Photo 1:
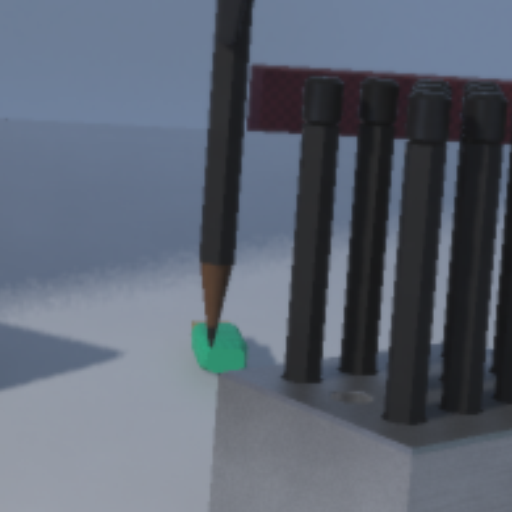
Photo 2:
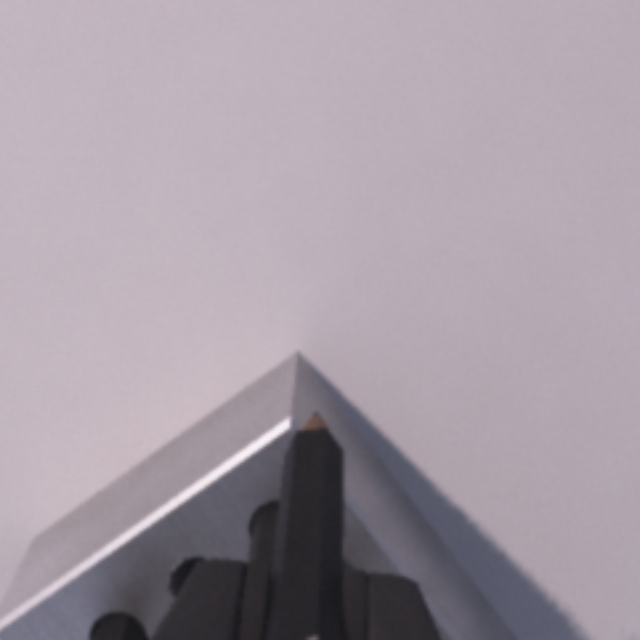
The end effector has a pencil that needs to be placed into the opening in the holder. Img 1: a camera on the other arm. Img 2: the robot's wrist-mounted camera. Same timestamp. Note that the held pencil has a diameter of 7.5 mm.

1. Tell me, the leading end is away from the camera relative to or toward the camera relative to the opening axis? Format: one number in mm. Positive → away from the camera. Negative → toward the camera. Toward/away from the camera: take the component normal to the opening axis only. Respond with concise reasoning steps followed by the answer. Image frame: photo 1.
Photo 1: leading end at (210, 346), opening at (351, 397)
Photo 2: leading end at (316, 414), opening at (197, 584)
Let g be the gap along the axis, d the offset away from photo 1's camera, and s the offset to the right in photo 1
s ≈ -27.1 mm
In photo 1 it looks 7.2 mm out along the axis: 0.96 g + 0.26 d + 0.01 s = 7.2
In photo 2 it looks 10.7 mm across the axis (right is positive): 0.99 d + 0.16 s = 10.7
Solving: g = 3.7 mm, d = 15.2 mm
So: 15.2

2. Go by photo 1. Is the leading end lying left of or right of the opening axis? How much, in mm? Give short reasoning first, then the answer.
Leading end at (210, 346), opening at (351, 397)
Gap along the axis ≈ 3.6 mm
Pushed straight in, it lands at (209, 365)
Its miss has a component of 143.4 px left
Scale that way ≈ 5.29 px/mm
Offset = 143.4 / 5.29 = 27.1 mm
So: 27.1 mm left
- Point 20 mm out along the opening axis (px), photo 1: (359, 289)
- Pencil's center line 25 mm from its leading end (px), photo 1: (219, 219)
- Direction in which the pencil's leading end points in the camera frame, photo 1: [-0.07, 0.99, 0.08]
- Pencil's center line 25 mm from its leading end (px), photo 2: (312, 475)
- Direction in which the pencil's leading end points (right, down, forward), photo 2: [0.01, -0.26, 0.96]
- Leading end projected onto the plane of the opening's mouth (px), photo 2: (317, 406)
